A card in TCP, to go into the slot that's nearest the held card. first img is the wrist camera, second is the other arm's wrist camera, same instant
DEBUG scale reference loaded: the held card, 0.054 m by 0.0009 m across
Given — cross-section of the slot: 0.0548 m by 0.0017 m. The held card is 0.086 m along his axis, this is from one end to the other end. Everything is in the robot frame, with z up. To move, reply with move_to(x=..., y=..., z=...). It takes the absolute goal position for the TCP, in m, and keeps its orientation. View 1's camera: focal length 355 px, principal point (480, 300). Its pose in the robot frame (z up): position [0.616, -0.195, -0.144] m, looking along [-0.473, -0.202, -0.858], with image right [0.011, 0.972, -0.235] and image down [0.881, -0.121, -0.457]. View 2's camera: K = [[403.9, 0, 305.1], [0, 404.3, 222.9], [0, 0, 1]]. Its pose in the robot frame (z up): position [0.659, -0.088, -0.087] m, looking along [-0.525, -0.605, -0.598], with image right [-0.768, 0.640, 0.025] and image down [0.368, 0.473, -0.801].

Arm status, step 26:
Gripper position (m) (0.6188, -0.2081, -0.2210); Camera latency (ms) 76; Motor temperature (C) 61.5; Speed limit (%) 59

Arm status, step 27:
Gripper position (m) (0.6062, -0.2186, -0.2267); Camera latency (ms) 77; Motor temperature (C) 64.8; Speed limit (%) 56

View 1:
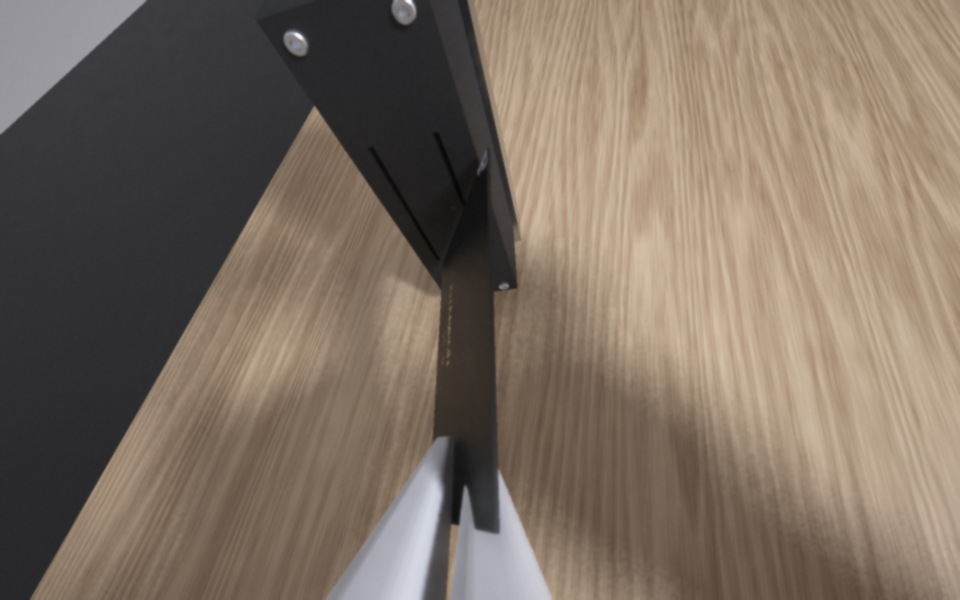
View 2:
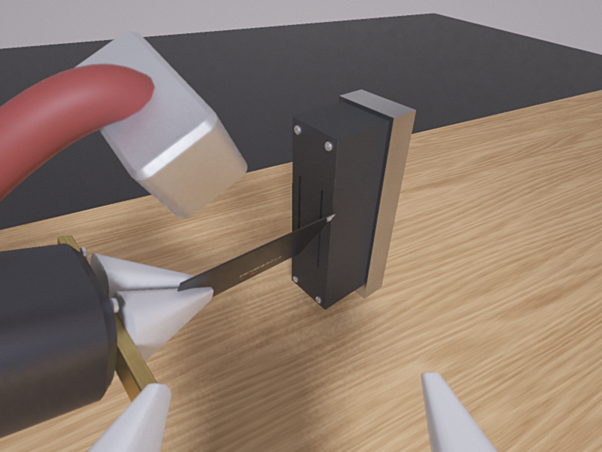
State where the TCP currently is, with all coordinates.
(0.6062, -0.2186, -0.2267)
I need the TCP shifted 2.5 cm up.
move_to(x=0.6062, y=-0.2186, z=-0.2017)
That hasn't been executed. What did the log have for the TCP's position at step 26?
(0.6188, -0.2081, -0.2210)
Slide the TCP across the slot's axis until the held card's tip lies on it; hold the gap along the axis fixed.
move_to(x=0.6062, y=-0.2170, z=-0.2239)
